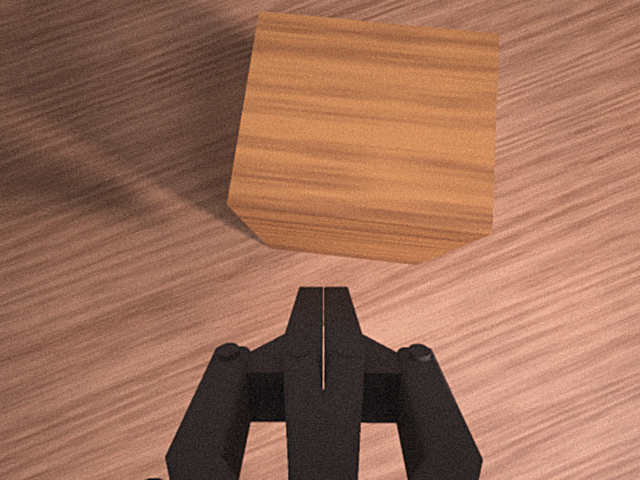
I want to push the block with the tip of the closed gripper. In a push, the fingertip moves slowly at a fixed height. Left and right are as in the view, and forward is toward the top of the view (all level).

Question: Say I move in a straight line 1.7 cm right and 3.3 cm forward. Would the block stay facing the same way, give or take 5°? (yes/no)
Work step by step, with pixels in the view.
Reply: The push goes from (323, 305) to (376, 202).
In the view, it goes mostly up.
The center of mass is at (356, 167). Projected to the push's height, it's at (360, 151).
The push's line passes right of the center of mass.
Pushing up, right of the center of mass, turns it counterclockwise.
Answer: no
